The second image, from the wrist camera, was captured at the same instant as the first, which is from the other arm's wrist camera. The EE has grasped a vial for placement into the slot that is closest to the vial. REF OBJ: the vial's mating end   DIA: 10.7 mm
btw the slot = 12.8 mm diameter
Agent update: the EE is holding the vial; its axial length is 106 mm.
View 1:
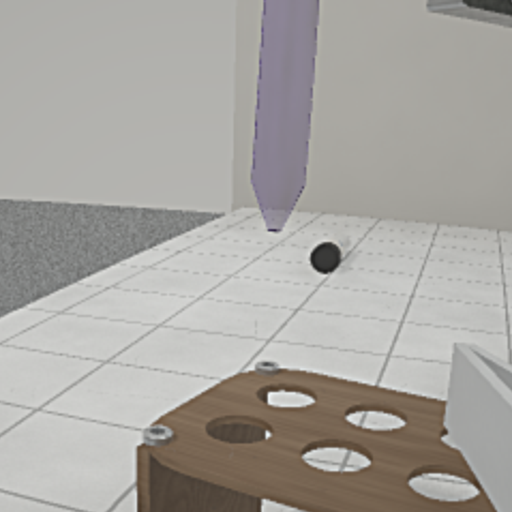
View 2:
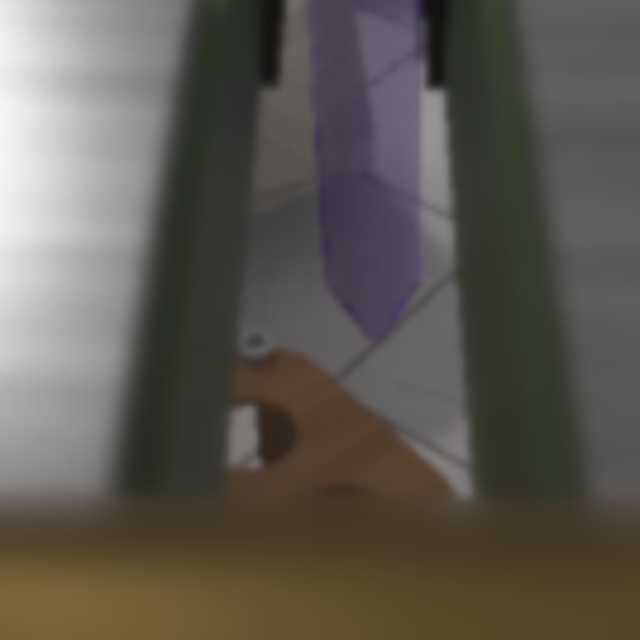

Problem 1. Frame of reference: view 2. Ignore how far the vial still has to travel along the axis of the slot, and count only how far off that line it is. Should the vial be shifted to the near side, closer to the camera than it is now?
Yes

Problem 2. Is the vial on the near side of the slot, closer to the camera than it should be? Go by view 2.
No

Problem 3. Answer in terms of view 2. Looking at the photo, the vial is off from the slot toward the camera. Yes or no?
No

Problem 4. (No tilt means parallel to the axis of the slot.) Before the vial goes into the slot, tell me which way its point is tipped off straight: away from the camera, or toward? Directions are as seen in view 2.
Away

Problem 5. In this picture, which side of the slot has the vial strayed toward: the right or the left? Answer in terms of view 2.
It has strayed toward the right.

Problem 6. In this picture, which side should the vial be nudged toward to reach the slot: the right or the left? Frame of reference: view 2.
It should be nudged toward the left.

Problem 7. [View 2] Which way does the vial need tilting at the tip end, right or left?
Left

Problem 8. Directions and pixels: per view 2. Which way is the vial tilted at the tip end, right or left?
Right
